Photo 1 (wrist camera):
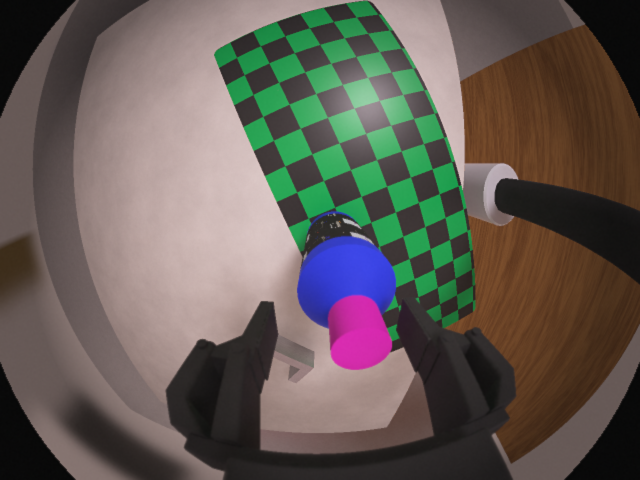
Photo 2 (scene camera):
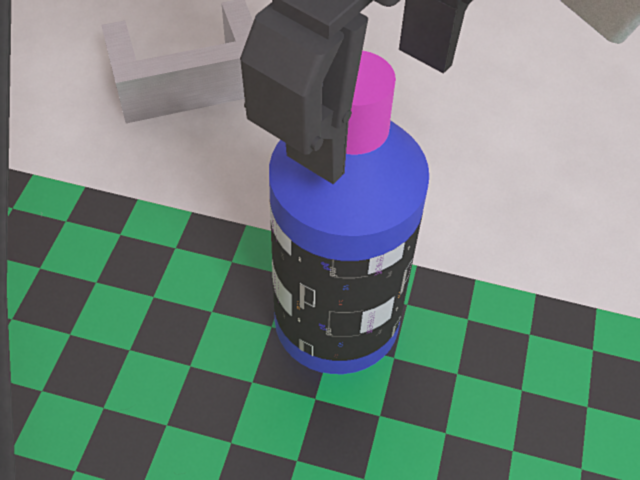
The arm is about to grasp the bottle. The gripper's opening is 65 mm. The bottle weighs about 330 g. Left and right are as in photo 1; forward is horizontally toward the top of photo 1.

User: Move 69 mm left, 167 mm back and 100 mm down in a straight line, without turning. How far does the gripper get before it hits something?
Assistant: About 22 mm
